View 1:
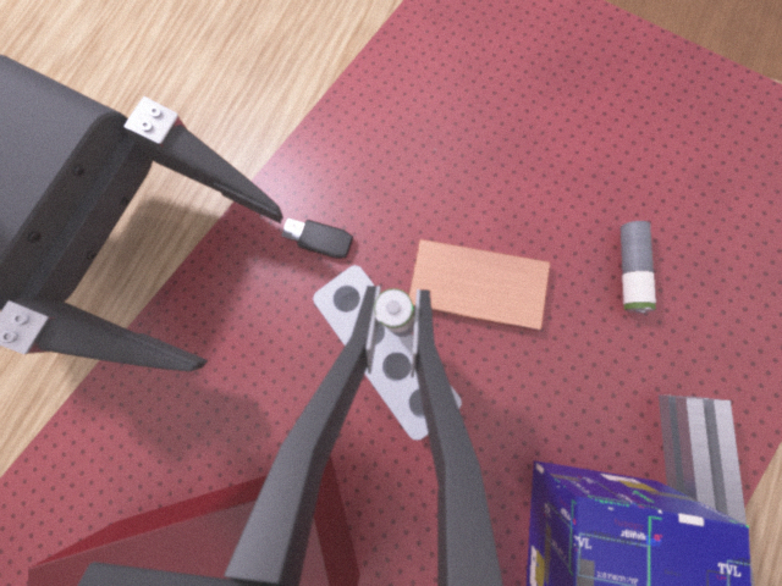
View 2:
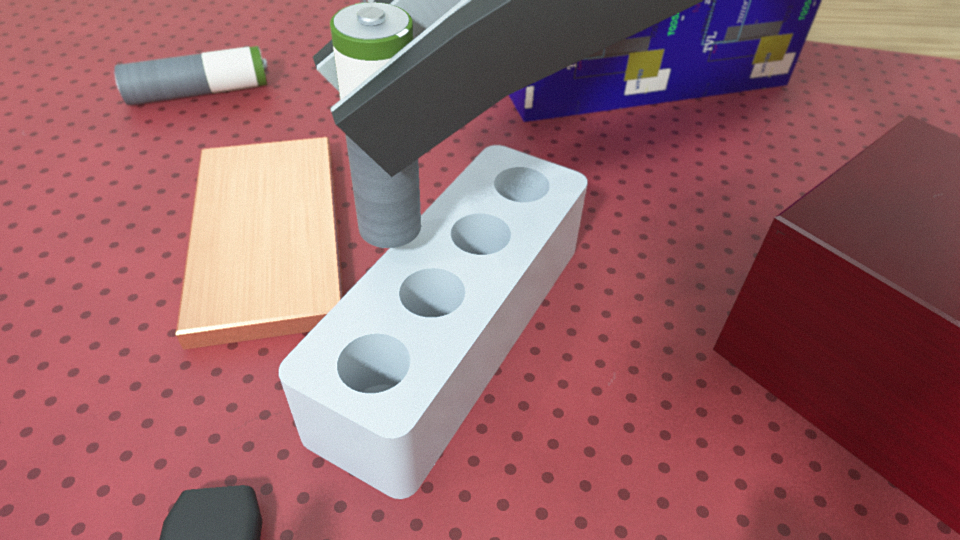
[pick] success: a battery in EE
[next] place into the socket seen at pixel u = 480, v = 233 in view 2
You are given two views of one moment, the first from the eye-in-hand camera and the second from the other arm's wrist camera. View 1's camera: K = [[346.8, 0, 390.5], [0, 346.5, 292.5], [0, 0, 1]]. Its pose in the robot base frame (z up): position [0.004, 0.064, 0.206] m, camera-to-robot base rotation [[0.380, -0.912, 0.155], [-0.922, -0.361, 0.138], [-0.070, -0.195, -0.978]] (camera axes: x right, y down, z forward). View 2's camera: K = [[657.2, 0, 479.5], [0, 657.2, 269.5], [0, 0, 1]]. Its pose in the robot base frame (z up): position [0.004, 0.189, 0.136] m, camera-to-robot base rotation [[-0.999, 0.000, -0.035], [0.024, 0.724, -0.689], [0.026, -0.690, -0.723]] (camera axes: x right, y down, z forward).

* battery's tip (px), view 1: (402, 322)
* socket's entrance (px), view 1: (396, 366)
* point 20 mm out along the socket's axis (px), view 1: (394, 367)
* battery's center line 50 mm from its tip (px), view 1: (393, 307)
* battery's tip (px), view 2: (390, 227)
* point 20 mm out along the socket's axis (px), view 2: (483, 167)
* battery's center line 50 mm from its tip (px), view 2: (371, 19)
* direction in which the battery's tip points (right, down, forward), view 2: [-0.04, 0.67, 0.74]
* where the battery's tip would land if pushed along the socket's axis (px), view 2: (392, 248)
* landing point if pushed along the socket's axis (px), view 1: (402, 324)

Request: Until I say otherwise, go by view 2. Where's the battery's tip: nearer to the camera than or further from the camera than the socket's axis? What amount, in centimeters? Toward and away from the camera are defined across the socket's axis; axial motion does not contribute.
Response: nearer, 0.43 cm

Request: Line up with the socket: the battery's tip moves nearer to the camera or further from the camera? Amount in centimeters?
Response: further, 0.43 cm

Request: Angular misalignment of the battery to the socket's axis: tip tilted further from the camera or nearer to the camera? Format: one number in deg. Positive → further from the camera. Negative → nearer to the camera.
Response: 1.3

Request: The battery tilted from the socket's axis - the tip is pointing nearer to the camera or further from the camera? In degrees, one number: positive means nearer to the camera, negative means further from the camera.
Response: -1.3

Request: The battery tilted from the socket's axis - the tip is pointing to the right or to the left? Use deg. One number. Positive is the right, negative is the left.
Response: -0.5

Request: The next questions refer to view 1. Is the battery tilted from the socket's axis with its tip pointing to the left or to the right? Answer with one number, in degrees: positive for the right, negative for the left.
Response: 1.4

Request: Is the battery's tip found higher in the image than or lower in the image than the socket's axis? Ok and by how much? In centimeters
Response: higher, 2.16 cm

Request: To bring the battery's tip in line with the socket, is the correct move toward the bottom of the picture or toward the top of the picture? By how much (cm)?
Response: down, 2.16 cm
